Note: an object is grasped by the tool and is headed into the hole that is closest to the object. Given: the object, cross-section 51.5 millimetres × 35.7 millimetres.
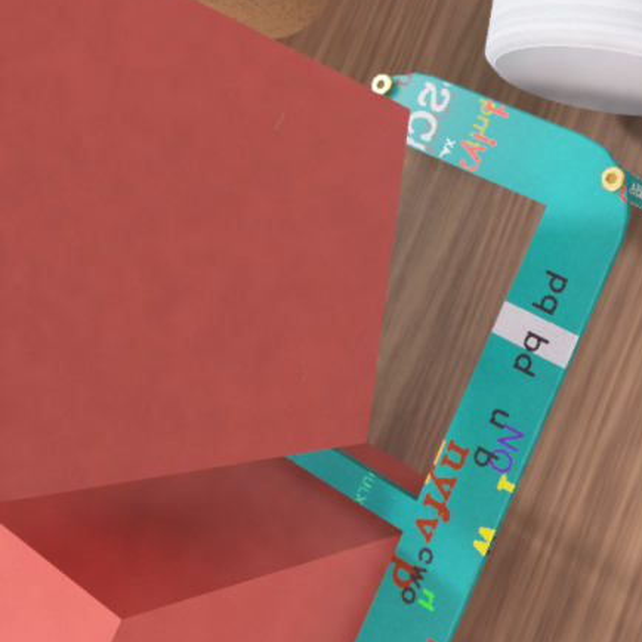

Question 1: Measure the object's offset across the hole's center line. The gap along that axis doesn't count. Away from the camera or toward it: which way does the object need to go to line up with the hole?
toward

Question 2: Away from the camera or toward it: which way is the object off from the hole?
away

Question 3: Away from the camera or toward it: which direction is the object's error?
Away from the camera.

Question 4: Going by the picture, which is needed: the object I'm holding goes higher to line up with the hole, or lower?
lower

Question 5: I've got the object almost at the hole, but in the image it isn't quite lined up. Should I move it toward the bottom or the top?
bottom

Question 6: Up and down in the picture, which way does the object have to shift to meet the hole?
Down

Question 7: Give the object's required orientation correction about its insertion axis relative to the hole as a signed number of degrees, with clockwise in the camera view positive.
20°

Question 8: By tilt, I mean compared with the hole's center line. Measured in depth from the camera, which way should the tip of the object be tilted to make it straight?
Toward the camera
